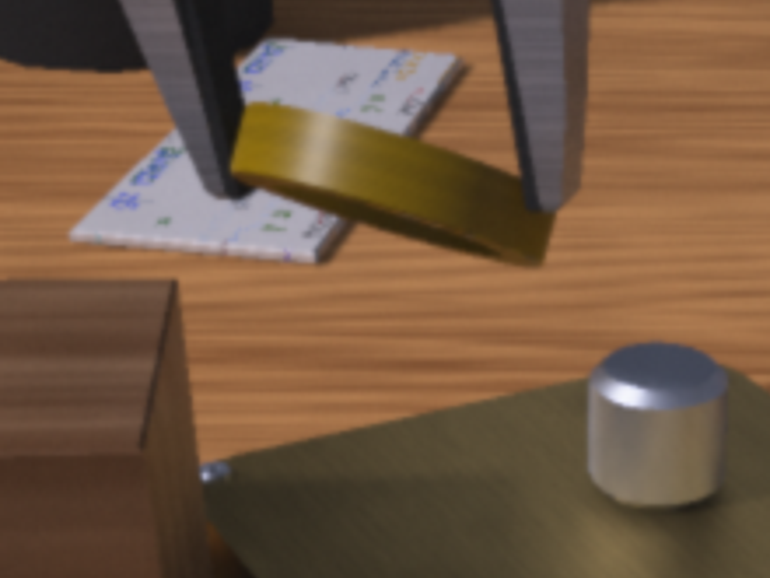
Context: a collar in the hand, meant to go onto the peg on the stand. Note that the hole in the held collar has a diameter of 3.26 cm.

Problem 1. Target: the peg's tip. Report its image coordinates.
(659, 365)
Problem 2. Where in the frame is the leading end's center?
(388, 221)
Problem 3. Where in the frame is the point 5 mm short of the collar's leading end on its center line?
(397, 186)
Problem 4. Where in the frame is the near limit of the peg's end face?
(663, 390)
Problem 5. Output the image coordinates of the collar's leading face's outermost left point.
(231, 175)
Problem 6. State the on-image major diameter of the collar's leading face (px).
325 px
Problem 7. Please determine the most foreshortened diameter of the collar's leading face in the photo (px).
24 px
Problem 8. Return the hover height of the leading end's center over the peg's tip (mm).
24.0 mm
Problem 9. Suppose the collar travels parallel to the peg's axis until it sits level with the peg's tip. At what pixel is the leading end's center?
(397, 378)
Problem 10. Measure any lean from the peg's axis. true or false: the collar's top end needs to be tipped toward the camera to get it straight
true
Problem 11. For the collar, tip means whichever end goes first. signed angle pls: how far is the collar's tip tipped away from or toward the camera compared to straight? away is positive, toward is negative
-27.2°
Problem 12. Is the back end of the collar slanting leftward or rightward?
It slants rightward.
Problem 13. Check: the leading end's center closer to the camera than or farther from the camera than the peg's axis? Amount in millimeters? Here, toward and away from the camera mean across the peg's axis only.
Closer, 4.4 mm
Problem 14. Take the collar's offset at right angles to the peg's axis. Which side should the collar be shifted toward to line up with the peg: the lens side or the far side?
the far side
